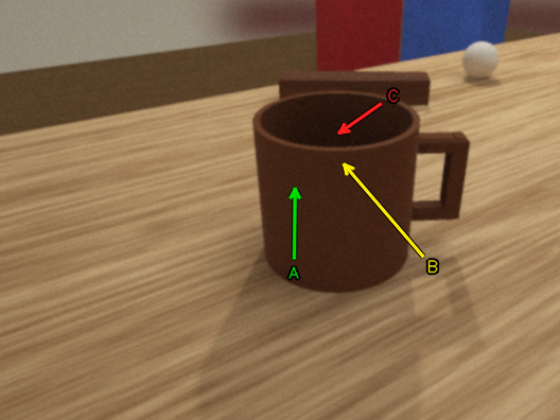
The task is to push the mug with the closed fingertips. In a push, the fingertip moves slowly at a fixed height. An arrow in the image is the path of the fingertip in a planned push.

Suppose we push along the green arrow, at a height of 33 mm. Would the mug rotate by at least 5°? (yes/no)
yes

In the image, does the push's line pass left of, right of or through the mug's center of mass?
Left of it

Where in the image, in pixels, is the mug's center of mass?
(346, 196)

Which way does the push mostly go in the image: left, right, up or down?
up

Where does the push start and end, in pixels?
From (294, 258) to (295, 189)
